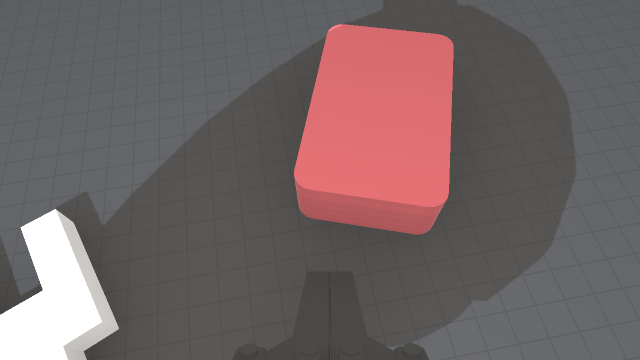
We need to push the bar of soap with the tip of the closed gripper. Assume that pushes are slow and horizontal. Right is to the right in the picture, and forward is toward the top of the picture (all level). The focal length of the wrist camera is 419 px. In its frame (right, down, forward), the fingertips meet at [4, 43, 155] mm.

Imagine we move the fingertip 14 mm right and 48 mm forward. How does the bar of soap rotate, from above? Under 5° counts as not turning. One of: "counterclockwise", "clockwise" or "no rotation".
no rotation
